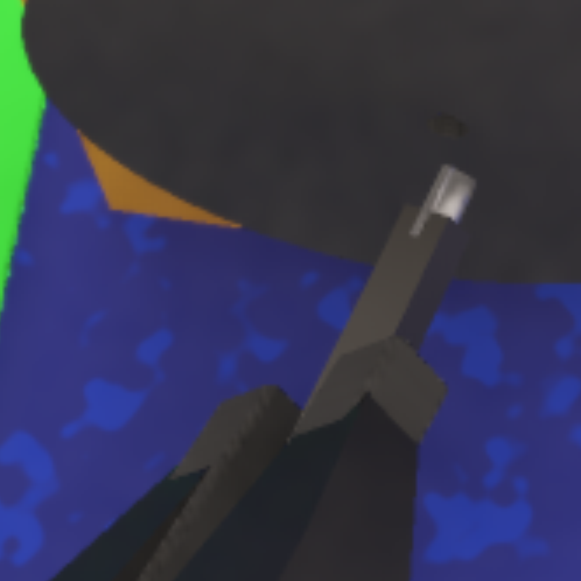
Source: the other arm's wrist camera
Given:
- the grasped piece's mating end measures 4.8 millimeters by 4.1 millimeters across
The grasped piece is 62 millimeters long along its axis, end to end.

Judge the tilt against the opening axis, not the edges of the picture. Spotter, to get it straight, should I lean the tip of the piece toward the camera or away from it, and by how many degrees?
Away from the camera, 10°
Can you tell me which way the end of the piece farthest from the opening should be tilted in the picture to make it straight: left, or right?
Right
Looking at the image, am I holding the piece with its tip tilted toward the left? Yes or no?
No
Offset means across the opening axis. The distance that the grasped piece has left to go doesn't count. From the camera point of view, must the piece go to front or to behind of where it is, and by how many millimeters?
To behind, 3.1 mm
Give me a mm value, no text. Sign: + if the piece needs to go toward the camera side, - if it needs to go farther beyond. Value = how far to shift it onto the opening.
-3.1
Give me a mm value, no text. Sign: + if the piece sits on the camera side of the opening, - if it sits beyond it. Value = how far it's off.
3.1
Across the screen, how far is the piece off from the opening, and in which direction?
2.2 mm to the right
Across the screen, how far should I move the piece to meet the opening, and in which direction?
2.2 mm to the left
